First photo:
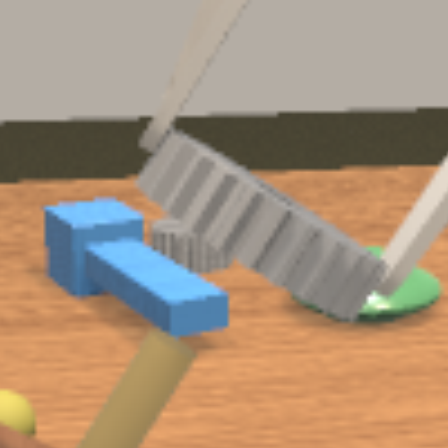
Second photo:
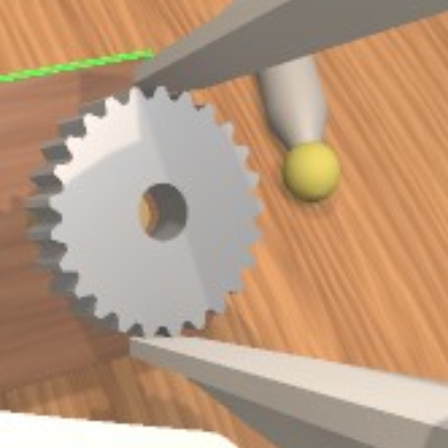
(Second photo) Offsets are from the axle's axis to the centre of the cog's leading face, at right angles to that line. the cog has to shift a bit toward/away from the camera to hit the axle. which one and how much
away, 10.3 mm
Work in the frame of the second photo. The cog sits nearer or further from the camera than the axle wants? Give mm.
Nearer, 10.3 mm.
